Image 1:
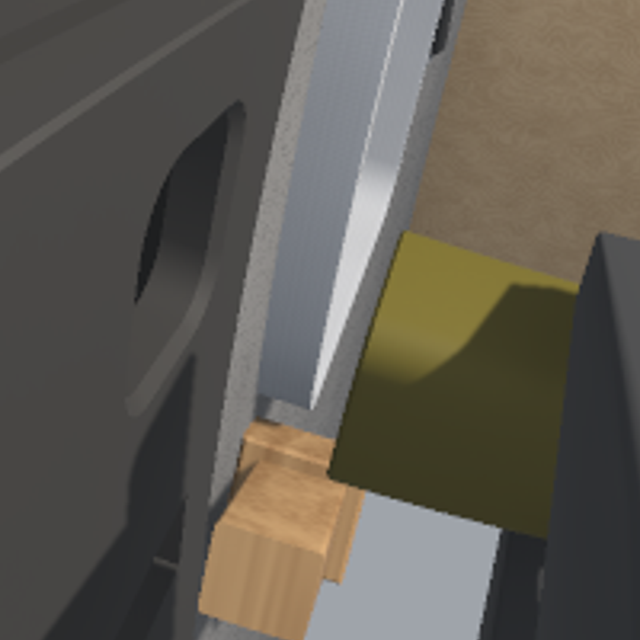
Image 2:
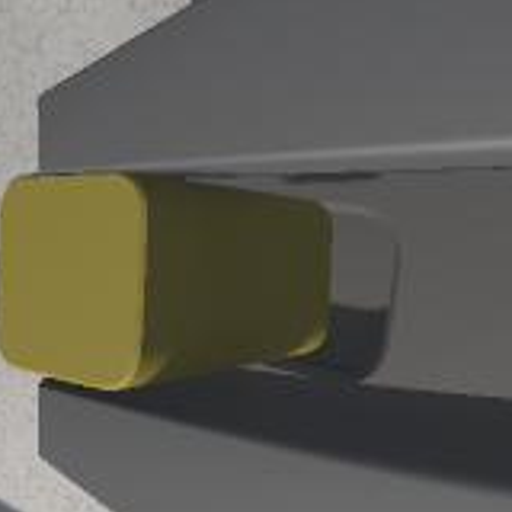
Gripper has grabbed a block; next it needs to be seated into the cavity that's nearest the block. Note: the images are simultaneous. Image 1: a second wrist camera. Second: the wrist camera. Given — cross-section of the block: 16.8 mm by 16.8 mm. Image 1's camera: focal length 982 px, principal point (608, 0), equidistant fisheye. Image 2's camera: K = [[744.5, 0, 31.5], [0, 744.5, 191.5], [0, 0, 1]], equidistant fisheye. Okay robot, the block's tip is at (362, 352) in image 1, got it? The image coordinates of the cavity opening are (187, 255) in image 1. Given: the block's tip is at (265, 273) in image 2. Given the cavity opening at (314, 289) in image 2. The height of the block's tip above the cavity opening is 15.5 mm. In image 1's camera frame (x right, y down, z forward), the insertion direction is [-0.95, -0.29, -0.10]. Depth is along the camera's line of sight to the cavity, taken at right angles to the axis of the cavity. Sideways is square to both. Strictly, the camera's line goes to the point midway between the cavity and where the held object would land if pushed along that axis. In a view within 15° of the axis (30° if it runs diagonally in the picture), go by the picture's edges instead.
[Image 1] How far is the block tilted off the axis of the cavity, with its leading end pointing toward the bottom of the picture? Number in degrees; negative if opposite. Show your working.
Leading end at (362, 352)
10 mm back along its center line: (484, 389)
If it were straight, that would be at (485, 387)
The difference has a component of 2.7 px toward the bottom of the picture
At about 12.34 px/mm, that's 2.7 / 12.34 = 0.2 mm
Its rear end leans asin(0.2 / 10) = 1° that way, so its leading end points toward the top of the picture
So: -1
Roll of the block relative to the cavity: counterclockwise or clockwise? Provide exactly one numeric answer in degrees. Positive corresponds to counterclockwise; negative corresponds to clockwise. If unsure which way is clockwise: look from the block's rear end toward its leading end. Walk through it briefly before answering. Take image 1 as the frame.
Across its leading end, its midline runs from (342, 424) to (387, 269)
Matched to the cavity, that would run from (340, 430) to (389, 264)
So it's rolled about 6° counterclockwise
So: +6
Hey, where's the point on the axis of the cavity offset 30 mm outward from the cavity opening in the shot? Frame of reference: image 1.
(551, 365)
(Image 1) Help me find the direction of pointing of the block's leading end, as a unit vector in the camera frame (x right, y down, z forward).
[-0.94, -0.32, -0.11]
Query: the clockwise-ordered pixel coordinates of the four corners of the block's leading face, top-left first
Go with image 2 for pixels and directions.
(207, 200), (334, 198), (327, 355), (201, 340)
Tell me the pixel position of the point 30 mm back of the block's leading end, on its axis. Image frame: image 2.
(81, 276)
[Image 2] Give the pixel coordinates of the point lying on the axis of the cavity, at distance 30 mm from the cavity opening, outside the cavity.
(181, 308)
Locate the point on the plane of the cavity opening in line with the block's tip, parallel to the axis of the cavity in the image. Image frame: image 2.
(322, 268)
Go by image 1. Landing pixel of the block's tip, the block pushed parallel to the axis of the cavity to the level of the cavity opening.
(178, 291)
